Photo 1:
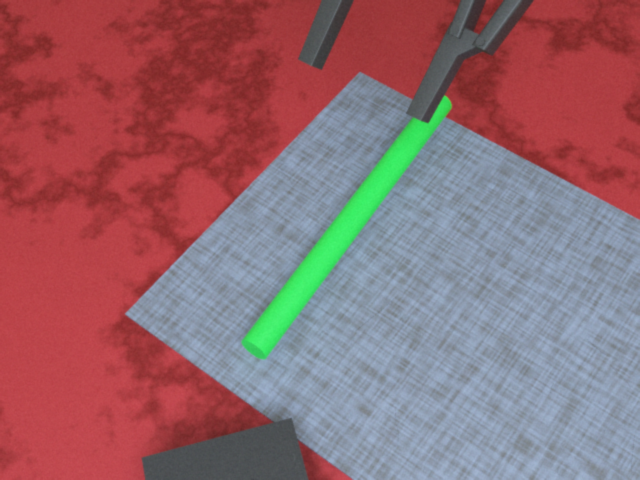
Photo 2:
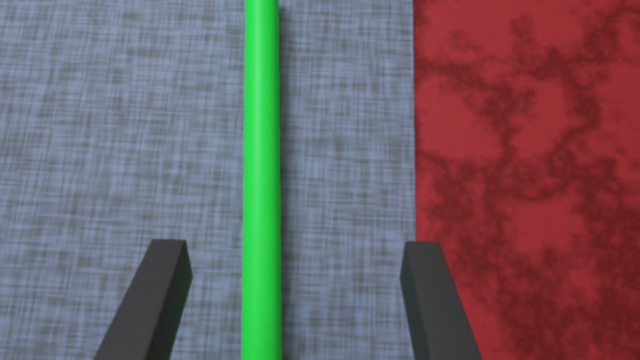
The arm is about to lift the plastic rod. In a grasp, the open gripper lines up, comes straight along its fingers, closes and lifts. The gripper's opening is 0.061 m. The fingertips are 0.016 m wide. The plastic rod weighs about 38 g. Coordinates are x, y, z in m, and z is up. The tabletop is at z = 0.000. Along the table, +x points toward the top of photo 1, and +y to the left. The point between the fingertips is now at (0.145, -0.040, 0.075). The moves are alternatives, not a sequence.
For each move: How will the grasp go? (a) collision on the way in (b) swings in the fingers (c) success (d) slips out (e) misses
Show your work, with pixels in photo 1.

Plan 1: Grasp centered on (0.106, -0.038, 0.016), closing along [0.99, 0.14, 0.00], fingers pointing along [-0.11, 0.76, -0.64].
Open fingertips: (351, 169) and (368, 255)
Their height above the table: 0.016 m
Way in: clear.
The fingers overlap it by 0.010 m from their tips.
They meet a corner or a slope.
That's too steep for friction to hold.
Answer: d

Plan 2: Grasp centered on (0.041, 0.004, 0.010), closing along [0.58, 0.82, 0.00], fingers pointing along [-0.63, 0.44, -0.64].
Open fingertips: (241, 286) and (330, 342)
Their height above the table: 0.010 m
Way in: clear.
The fingers overlap it by 0.018 m from their tips.
Width at the pads: 0.016 m
Once gripped, the pads press on it about 5° from head-on.
Weight: about 38 g
Center of mass: (355, 215)
The pads can hold that.
Answer: c
